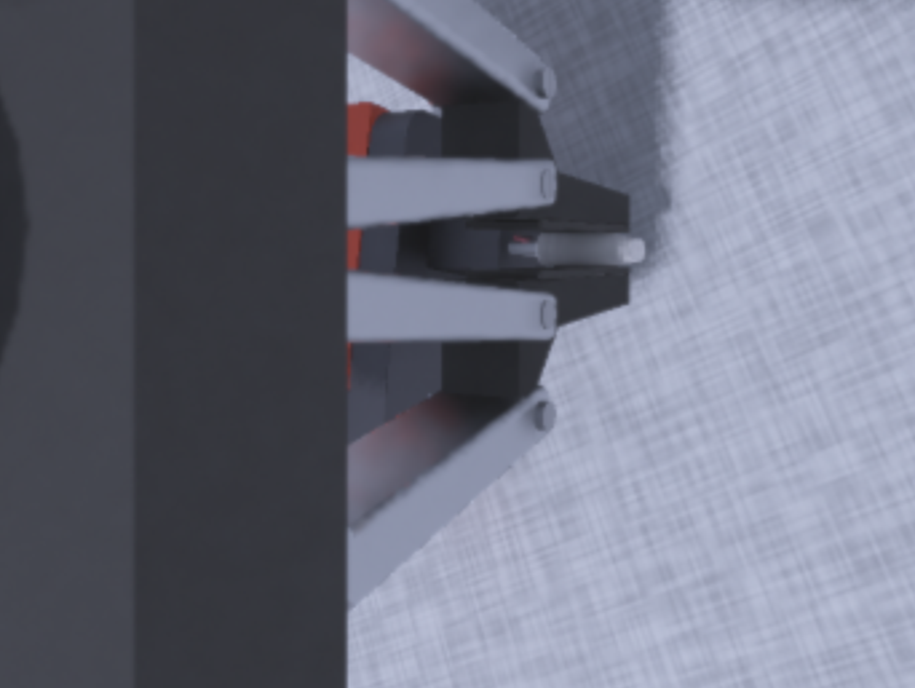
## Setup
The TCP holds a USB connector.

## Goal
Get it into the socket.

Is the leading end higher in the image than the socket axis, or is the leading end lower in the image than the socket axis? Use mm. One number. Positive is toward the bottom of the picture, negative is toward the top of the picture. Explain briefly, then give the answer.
Leading end at (517, 248), socket at (524, 239)
Gap along the axis ≈ 0.2 mm
Pushed straight in, it lands at (516, 248)
Its miss has a component of 8.9 px toward the bottom of the picture
Scale that way ≈ 5.04 px/mm
Offset = 8.9 / 5.04 = 1.8 mm
So: 1.8
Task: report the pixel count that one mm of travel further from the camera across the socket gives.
2.3
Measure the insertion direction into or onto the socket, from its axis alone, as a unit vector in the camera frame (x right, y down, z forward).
[-0.91, 0.00, 0.41]
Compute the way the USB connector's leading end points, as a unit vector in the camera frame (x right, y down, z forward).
[-0.91, -0.02, 0.41]
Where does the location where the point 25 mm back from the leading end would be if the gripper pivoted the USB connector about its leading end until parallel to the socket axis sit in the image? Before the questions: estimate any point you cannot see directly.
(636, 248)
